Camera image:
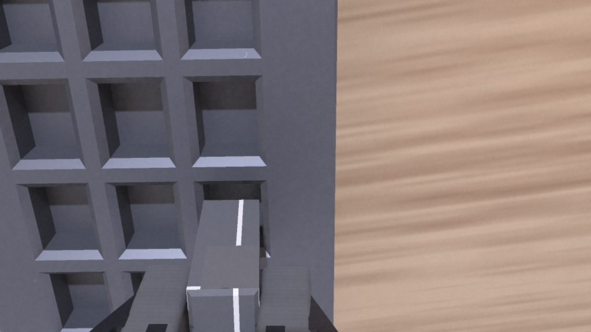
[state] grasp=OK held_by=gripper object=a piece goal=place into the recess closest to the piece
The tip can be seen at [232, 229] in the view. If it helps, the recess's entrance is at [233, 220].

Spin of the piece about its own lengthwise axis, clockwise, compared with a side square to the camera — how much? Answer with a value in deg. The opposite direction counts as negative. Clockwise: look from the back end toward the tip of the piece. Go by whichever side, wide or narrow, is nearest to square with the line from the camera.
-6
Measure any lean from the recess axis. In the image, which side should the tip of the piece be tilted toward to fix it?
Right
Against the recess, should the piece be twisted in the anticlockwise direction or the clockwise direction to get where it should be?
anticlockwise
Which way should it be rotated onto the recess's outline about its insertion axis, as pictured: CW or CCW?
CCW
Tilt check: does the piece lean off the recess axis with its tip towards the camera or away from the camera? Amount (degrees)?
Away, 1°
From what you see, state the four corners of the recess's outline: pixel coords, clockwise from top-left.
[201, 187], [260, 187], [263, 251], [208, 252]
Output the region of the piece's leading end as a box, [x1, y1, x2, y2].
[207, 201, 256, 257]
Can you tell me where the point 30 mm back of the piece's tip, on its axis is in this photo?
[225, 315]
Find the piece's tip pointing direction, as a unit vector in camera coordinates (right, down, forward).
[-0.06, -0.42, 0.91]
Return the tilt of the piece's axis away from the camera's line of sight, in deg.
31°
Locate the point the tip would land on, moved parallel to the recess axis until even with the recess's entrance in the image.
[233, 224]
